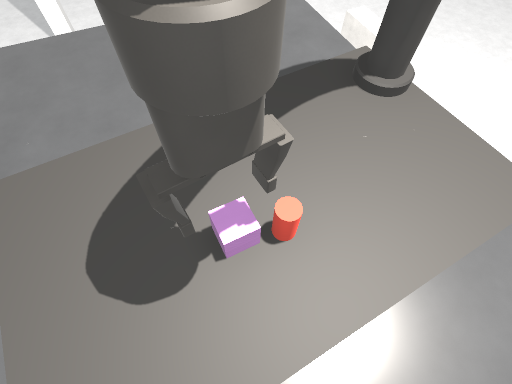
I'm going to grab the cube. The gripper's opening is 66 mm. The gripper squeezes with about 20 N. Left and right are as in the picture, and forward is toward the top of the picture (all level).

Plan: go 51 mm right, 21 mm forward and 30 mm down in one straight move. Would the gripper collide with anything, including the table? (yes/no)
no
